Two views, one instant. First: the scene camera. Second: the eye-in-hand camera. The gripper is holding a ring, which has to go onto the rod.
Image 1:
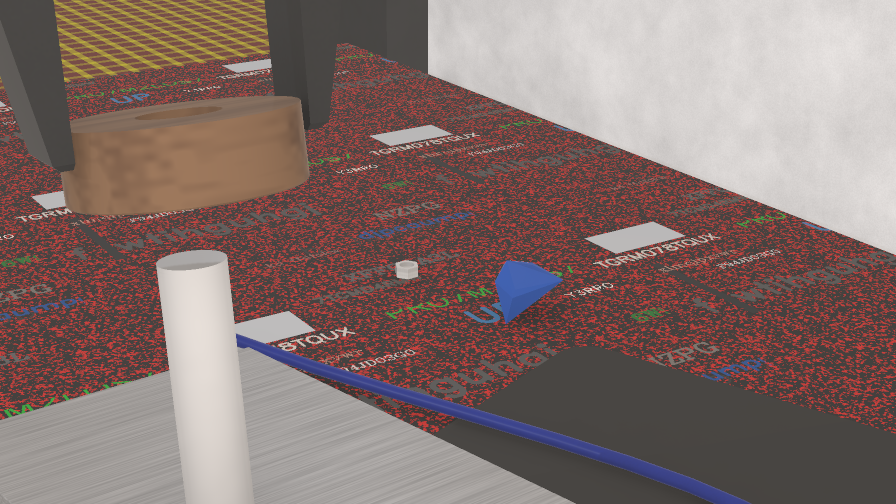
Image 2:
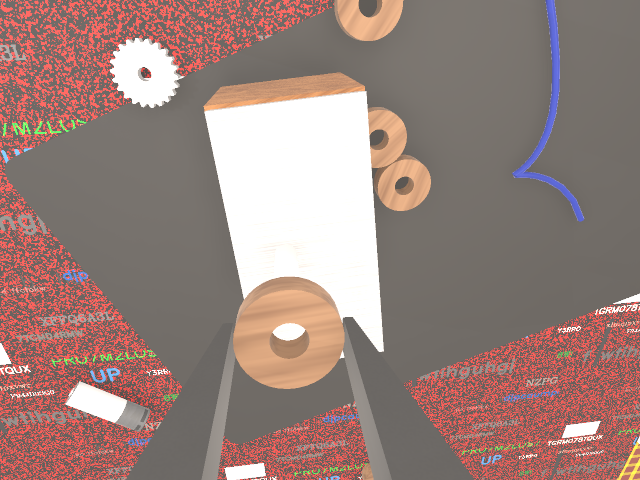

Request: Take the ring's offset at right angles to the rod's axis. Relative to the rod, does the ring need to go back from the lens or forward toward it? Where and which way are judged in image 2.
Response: Forward toward the lens, 3 mm.
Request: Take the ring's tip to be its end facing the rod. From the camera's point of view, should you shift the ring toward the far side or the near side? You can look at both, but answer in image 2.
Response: The near side
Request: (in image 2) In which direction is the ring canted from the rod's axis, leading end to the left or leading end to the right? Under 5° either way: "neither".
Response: neither
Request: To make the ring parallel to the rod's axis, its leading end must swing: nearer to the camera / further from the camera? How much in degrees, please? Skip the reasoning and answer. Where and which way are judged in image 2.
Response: 4.6° nearer
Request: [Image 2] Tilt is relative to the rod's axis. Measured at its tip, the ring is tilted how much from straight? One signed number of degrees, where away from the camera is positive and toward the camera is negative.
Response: +4.6°
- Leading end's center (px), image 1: [189, 190]
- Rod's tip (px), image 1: [191, 259]
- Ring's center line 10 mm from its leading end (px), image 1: [181, 132]
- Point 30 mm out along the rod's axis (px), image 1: [171, 89]
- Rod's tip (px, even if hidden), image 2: [287, 300]
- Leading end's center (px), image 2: [288, 323]
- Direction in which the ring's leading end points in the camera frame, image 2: [-0.10, -0.28, 0.95]
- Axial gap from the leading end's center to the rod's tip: 13 mm
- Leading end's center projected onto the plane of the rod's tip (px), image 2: [287, 307]
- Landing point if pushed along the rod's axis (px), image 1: [198, 264]
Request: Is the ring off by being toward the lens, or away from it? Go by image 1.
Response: Toward the lens, 3 mm.
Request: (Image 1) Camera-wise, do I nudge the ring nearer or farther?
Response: farther
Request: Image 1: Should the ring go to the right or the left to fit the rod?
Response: It should go to the left.
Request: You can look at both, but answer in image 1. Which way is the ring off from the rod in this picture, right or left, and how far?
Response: Right, 1 mm
